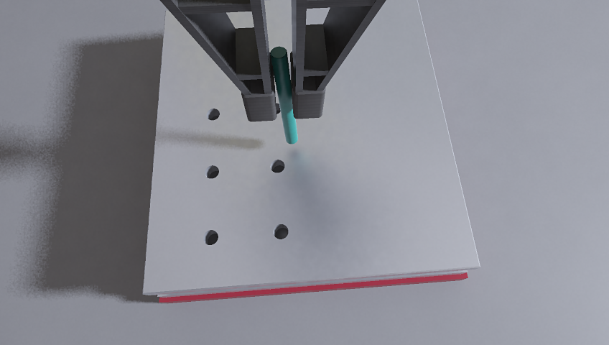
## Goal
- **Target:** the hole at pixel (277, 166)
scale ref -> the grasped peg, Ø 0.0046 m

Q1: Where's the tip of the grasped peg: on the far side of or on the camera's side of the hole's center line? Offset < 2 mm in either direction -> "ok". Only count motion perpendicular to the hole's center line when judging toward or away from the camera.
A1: Far side
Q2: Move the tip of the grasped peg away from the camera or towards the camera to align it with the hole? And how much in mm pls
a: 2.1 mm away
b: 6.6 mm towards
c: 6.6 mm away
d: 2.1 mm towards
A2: b
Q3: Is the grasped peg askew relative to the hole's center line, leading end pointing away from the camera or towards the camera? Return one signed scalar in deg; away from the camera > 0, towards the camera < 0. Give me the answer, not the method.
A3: -6
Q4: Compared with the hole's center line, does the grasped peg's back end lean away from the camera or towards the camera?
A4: Away
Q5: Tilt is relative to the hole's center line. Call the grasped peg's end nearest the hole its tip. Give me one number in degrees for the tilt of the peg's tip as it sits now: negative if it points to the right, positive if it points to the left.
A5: +2°
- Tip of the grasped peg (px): (291, 139)
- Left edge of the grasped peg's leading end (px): (285, 140)
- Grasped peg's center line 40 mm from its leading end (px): (280, 62)
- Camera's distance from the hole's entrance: 14.6 cm
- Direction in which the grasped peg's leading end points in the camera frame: [0.05, 0.46, 0.89]
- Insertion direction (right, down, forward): [0.06, 0.36, 0.93]
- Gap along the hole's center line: 6.2 mm
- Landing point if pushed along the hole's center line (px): (293, 146)
